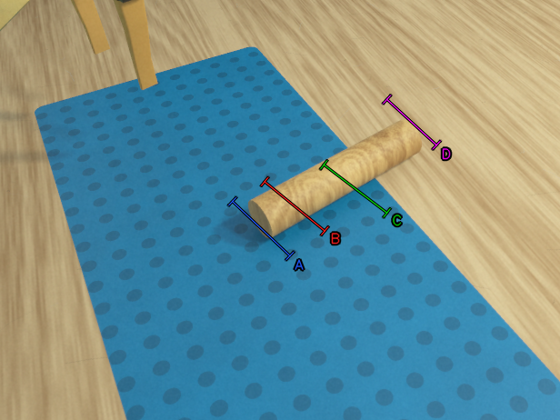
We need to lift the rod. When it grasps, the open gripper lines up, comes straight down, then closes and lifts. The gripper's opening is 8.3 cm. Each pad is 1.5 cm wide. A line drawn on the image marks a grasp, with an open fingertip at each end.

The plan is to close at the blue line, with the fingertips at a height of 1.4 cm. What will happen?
It's held firmly, and lifts cleanly.
